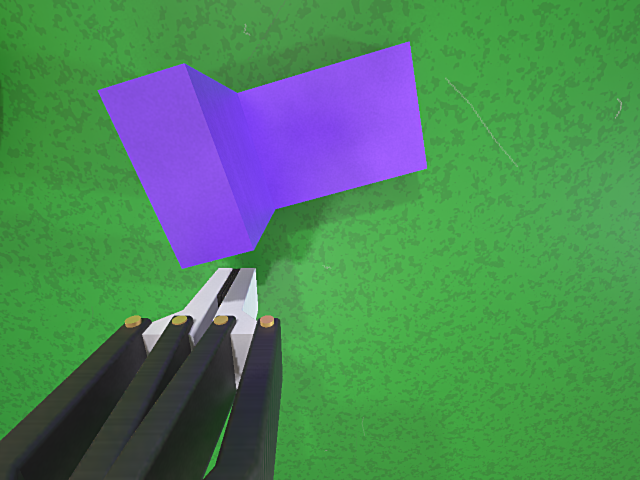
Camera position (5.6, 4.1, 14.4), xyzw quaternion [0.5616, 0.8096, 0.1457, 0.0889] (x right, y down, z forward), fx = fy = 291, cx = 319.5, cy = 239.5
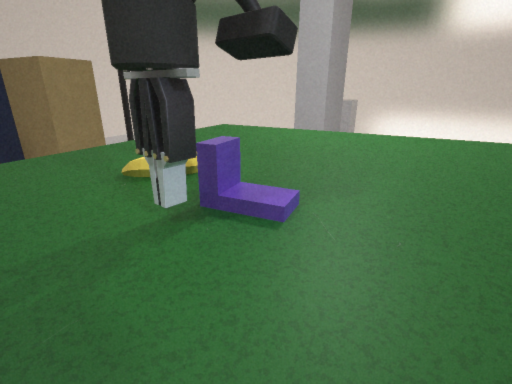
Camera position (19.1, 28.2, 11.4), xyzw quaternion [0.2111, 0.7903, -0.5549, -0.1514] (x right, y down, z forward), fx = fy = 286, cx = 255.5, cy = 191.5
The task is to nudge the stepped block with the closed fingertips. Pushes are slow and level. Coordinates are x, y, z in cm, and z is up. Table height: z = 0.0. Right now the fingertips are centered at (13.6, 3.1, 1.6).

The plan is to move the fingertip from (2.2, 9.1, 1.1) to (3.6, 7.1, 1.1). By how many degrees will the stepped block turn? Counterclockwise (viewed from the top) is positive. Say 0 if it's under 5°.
0
